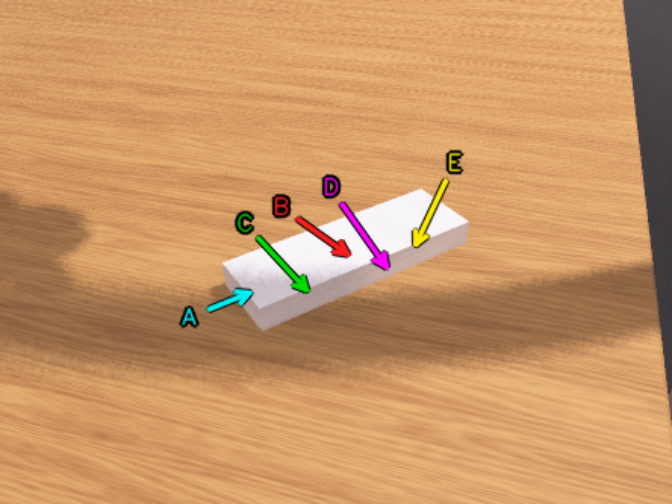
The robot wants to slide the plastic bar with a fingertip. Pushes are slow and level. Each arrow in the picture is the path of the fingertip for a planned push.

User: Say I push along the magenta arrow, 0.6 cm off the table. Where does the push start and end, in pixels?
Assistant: From (342, 204) to (386, 266)

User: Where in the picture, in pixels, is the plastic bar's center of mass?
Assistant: (349, 252)

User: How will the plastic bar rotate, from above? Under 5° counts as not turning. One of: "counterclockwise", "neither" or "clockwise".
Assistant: clockwise
